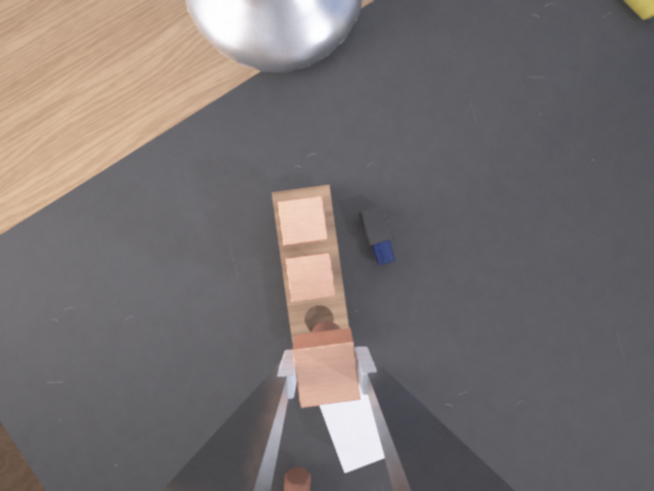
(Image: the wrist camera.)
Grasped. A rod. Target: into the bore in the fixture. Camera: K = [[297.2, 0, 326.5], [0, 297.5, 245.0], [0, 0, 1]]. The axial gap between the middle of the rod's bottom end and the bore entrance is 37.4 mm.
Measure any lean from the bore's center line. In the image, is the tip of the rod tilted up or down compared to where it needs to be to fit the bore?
up
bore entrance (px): (319, 319)
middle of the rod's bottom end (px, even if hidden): (327, 336)
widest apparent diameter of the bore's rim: 29 px
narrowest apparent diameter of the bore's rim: 29 px
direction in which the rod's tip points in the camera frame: [0.00, -0.09, 1.00]
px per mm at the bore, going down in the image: 1.5
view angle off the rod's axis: 22.0°
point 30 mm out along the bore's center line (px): (318, 332)
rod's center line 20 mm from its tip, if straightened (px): (327, 348)
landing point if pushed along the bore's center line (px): (326, 319)
